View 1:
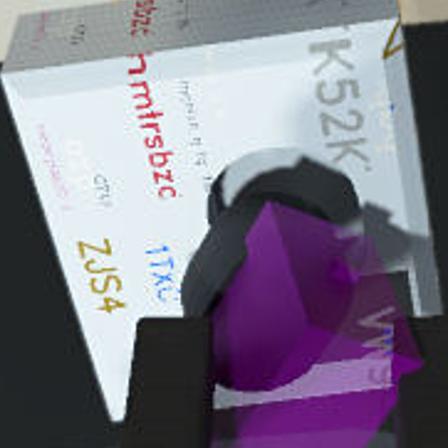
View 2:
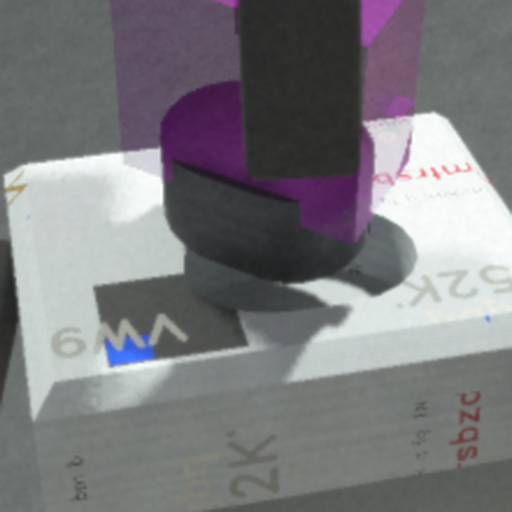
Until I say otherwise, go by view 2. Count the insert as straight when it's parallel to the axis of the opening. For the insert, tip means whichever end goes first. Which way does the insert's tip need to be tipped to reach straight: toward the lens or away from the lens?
Toward the lens, by 11°.

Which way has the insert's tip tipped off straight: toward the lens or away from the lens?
Away from the lens, by 11°.

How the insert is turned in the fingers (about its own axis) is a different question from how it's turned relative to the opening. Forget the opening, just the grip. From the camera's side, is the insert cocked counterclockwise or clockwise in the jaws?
clockwise

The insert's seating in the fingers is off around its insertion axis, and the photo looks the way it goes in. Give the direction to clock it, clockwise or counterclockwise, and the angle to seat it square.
counterclockwise, 29°

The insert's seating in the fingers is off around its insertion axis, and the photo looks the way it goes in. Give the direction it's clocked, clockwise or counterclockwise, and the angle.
clockwise, 29°

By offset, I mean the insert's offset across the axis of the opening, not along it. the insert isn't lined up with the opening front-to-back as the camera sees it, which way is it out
back, away from the camera

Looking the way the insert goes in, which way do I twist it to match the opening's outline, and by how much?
Counterclockwise, 39°

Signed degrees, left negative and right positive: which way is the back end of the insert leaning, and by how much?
+2°

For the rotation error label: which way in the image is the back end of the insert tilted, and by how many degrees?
Right, 2°

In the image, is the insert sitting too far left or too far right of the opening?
Left

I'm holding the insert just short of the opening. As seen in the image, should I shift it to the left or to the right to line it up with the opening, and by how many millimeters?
To the right, 3.3 mm
